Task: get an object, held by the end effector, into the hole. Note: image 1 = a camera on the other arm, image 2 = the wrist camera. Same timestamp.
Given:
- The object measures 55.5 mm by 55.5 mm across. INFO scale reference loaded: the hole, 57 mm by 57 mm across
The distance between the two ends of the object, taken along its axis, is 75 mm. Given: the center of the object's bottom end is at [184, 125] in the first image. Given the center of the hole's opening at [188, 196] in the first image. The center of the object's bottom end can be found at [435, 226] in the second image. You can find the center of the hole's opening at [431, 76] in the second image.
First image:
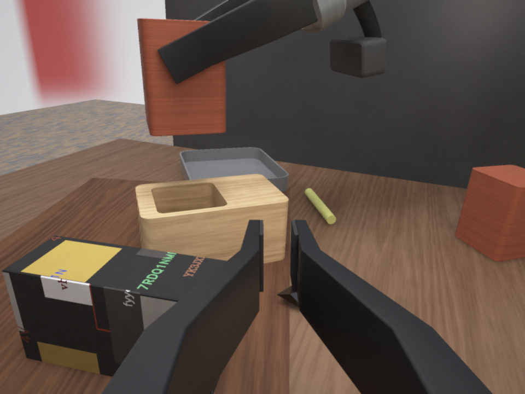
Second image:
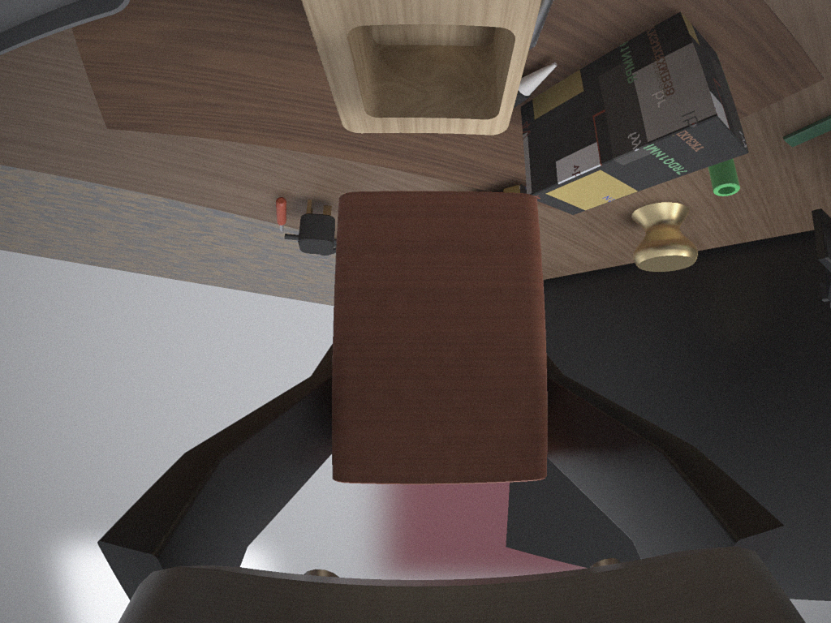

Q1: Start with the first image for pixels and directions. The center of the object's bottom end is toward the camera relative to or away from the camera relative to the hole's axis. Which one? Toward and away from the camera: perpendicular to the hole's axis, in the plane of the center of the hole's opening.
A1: Toward
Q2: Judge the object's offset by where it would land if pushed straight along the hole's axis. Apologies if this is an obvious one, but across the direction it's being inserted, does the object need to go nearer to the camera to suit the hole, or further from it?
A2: further
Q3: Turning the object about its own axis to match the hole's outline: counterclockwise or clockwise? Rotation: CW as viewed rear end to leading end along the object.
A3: Counterclockwise
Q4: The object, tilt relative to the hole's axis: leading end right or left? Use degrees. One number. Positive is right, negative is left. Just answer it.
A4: 0
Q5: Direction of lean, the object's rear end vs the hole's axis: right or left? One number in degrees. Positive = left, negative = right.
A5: 0
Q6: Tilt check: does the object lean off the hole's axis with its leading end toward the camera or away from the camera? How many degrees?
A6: Away, 2°
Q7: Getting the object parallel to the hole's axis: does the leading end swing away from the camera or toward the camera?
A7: Toward
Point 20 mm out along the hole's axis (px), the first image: [187, 174]
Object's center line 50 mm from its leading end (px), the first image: [181, 58]
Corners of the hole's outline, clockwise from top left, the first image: [150, 188], [212, 182], [229, 205], [157, 214]
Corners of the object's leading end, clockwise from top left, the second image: [335, 191], [541, 193], [504, 252], [360, 252]
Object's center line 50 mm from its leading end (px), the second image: [436, 383]
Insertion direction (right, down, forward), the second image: [0.03, -0.99, 0.17]
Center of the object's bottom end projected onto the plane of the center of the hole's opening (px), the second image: [438, 77]
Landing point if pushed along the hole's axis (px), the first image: [187, 197]
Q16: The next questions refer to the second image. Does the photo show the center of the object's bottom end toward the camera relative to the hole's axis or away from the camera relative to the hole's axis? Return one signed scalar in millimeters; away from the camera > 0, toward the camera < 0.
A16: 0.6
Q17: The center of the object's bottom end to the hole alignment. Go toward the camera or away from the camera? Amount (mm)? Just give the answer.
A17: Toward, 0.6 mm
